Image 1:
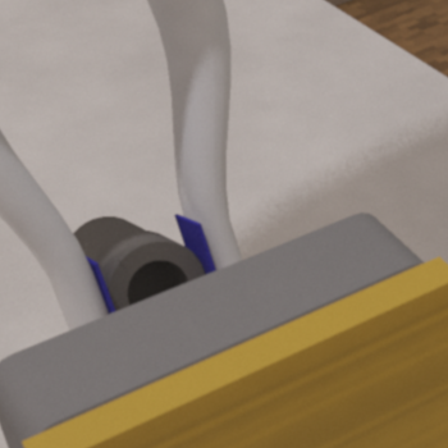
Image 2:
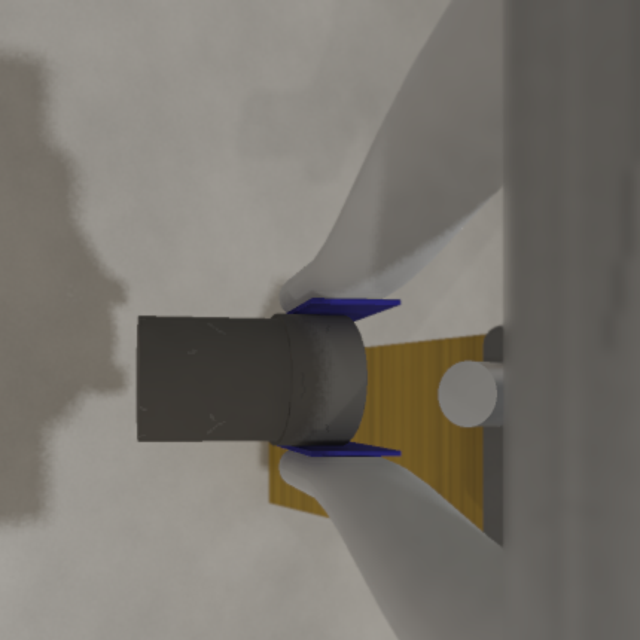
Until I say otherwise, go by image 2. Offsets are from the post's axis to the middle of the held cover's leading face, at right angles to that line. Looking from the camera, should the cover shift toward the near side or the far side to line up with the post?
Far side
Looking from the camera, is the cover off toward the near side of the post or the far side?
Near side
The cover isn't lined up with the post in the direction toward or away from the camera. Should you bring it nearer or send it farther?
Farther
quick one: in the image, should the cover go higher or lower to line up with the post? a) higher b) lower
b
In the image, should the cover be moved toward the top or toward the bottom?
Bottom
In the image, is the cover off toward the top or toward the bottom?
Top
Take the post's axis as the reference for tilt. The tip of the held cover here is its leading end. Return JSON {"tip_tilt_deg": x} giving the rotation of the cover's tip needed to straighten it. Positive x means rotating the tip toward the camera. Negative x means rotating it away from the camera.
{"tip_tilt_deg": -22}
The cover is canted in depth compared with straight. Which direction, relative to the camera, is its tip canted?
Toward the camera
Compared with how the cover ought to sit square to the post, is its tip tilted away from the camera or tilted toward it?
Toward it
